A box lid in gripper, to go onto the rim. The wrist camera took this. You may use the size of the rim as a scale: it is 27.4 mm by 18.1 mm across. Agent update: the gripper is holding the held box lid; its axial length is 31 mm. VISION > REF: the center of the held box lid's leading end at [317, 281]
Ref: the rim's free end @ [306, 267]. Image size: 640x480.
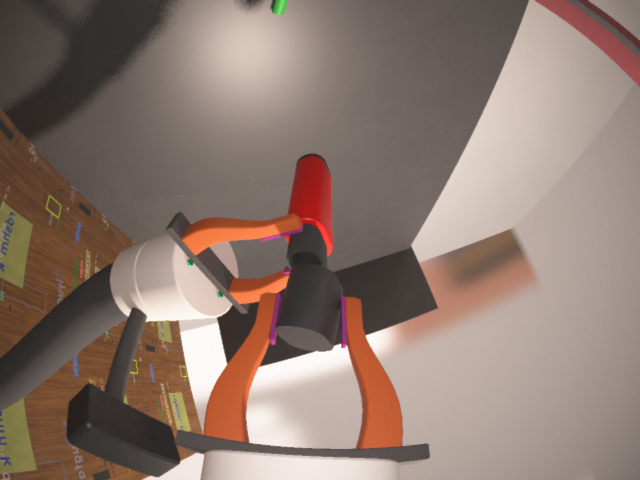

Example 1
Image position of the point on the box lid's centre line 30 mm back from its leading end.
[304, 338]

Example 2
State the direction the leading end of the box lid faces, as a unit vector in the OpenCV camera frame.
[0.19, -0.79, 0.59]

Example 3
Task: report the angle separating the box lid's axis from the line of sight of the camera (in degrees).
61°

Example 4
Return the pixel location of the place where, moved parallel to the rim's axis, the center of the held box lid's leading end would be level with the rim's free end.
[317, 265]

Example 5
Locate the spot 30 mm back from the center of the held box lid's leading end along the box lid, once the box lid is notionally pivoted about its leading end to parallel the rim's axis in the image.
[315, 334]

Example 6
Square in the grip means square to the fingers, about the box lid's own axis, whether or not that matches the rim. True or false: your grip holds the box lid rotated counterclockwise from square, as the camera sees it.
True

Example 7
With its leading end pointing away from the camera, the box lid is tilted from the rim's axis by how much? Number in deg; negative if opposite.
-11

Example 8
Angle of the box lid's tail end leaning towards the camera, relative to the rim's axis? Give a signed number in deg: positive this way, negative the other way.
-11

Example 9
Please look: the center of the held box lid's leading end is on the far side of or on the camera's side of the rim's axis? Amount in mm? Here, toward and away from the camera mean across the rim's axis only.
camera's side, 2.7 mm

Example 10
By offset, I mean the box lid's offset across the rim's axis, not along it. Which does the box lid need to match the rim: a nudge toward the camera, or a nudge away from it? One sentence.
It needs a nudge away from the camera.

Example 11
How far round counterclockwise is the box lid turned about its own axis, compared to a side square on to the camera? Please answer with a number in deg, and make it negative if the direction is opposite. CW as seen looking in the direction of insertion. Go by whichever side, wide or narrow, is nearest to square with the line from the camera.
26

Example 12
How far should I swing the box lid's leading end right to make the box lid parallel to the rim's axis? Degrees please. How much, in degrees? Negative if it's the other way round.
-9

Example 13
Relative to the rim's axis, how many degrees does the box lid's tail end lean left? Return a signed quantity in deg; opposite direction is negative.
9

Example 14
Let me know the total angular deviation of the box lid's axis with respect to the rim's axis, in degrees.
14°

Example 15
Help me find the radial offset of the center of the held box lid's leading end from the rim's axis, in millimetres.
6.2 mm
